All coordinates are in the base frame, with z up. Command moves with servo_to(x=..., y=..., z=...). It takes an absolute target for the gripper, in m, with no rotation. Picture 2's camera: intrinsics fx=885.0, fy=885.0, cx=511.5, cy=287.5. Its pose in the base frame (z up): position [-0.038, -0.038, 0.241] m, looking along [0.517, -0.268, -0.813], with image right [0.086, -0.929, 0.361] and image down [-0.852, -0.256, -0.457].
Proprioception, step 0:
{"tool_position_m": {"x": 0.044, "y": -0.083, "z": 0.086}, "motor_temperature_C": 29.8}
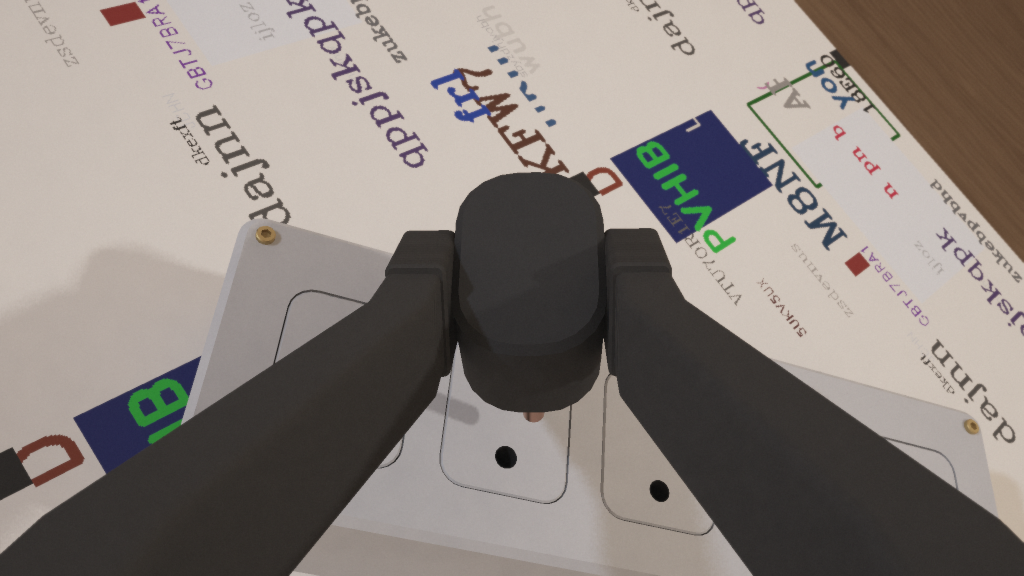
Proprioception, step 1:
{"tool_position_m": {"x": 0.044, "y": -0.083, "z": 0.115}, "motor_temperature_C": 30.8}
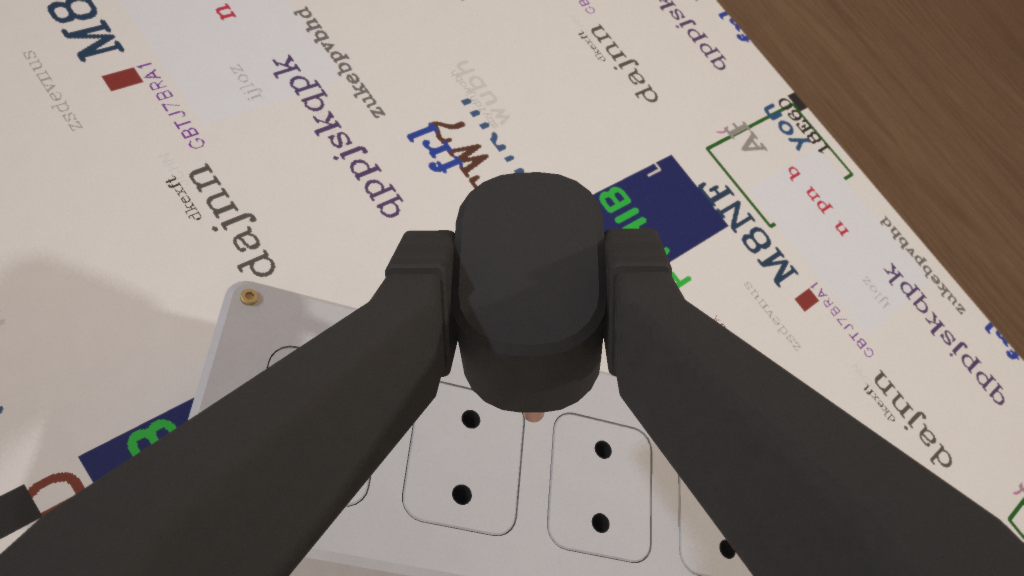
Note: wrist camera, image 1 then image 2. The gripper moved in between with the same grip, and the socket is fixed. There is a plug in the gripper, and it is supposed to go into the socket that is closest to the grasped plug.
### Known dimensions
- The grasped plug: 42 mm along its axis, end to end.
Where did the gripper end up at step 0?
{"x": 0.044, "y": -0.083, "z": 0.086}
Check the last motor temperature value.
30.8 C
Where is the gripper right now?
{"x": 0.044, "y": -0.083, "z": 0.115}
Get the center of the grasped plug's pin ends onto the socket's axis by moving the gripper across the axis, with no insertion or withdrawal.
servo_to(x=0.038, y=-0.083, z=0.115)
